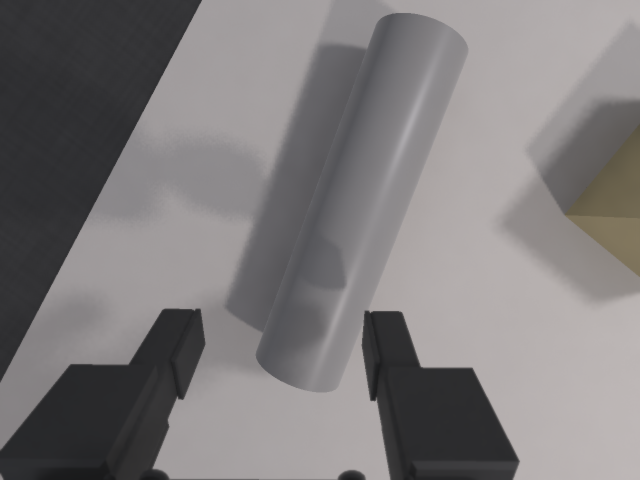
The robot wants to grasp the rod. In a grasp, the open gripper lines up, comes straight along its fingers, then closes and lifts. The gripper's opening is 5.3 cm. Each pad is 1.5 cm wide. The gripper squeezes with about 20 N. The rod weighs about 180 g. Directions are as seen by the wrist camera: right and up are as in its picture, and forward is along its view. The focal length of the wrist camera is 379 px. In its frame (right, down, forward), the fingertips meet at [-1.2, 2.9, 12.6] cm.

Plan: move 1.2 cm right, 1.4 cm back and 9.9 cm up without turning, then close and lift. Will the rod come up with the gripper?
No.

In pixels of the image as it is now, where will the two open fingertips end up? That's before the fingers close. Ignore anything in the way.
[228, 1] and [408, 5]

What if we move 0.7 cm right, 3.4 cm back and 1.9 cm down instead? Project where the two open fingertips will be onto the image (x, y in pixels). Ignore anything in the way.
[188, 435] and [407, 437]
